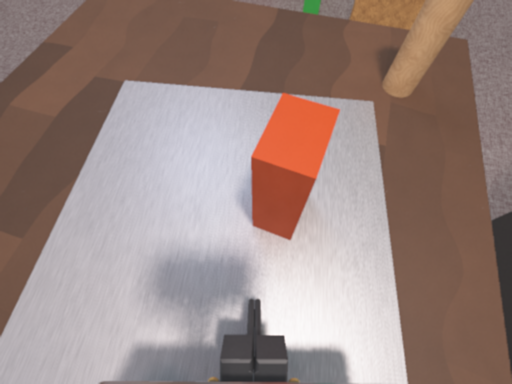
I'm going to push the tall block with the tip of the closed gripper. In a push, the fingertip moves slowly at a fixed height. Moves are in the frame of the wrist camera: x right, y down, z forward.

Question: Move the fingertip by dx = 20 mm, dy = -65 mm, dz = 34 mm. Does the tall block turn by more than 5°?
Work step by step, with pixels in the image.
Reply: The push goes from [254, 314] to [280, 211].
In the image, it goes mostly up.
The center of mass is at [287, 179]. Projected to the push's height, it's at [282, 201].
The push's line passes through the center of mass.
Pushing up, through the center of mass, slides it with almost no turn.
Answer: No.
